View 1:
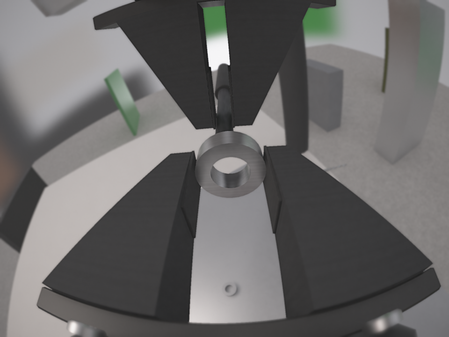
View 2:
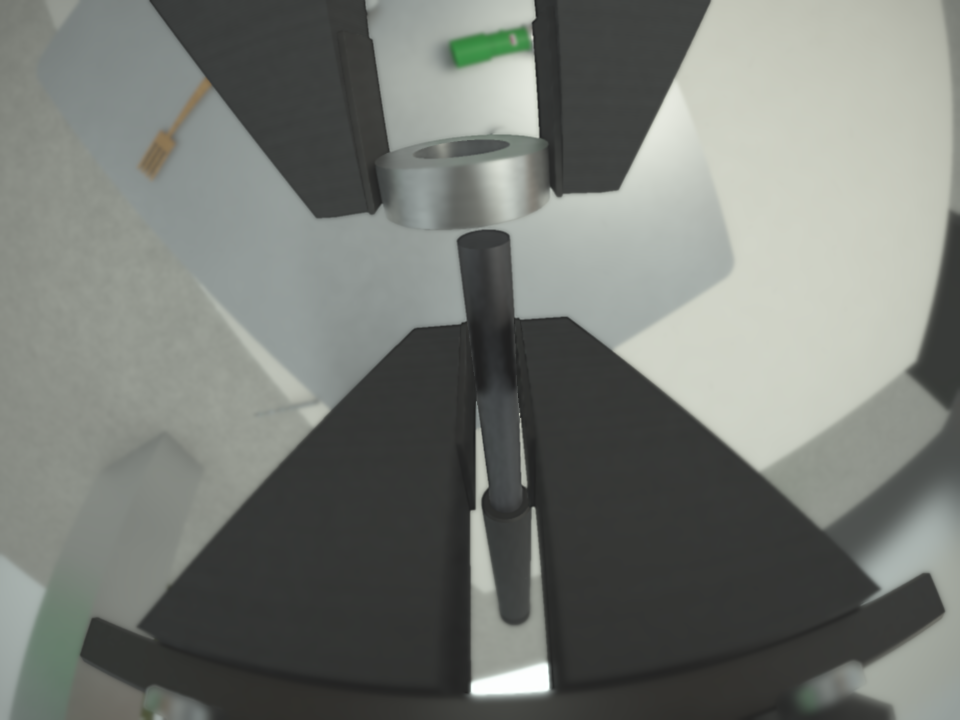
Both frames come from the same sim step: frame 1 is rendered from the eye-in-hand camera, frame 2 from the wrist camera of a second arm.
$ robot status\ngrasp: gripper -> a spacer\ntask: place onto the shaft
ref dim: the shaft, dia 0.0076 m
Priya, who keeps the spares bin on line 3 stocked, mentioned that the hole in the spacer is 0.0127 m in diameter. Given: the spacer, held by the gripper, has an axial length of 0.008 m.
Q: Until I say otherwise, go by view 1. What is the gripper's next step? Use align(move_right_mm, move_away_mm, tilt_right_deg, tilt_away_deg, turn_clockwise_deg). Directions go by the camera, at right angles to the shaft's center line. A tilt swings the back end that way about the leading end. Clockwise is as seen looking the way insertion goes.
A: align(-1.8, -0.7, 0, 0, 0)
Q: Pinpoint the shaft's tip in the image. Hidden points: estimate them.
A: (224, 149)
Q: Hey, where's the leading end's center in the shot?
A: (229, 159)
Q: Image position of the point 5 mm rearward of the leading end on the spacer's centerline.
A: (230, 168)
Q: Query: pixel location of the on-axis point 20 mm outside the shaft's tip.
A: (225, 188)
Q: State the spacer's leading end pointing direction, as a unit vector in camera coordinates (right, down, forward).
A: [-0.01, -0.63, 0.78]
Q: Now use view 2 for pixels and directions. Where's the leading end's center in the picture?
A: (467, 201)
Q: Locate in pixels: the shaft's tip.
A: (483, 238)
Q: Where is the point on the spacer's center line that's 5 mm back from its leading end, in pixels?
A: (463, 166)
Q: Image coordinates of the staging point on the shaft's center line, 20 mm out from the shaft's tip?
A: (469, 94)
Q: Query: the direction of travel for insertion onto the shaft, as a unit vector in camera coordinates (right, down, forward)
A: [0.09, 0.79, 0.61]
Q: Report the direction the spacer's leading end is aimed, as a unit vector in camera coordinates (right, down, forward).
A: [0.09, 0.78, 0.61]
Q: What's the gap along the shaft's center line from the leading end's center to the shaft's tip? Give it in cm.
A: 0.54 cm
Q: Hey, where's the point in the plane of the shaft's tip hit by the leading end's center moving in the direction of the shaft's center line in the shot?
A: (470, 237)
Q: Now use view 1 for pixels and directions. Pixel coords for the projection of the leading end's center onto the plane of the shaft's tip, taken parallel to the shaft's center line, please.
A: (229, 150)
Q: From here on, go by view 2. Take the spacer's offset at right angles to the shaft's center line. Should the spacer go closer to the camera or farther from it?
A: Closer
